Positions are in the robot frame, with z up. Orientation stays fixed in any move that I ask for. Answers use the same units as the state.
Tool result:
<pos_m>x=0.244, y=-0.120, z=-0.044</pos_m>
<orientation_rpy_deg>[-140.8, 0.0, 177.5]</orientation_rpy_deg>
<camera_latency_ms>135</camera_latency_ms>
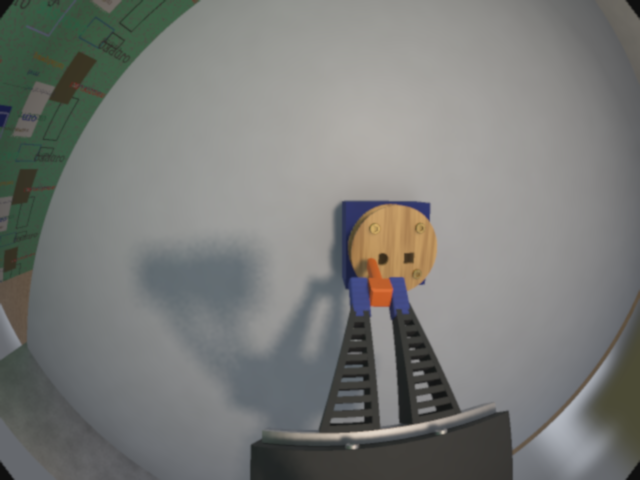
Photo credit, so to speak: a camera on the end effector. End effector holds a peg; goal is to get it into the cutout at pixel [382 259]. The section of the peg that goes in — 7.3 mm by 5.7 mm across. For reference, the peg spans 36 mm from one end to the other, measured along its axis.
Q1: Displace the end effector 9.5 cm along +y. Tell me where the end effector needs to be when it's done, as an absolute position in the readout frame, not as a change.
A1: x=0.244, y=-0.025, z=-0.044
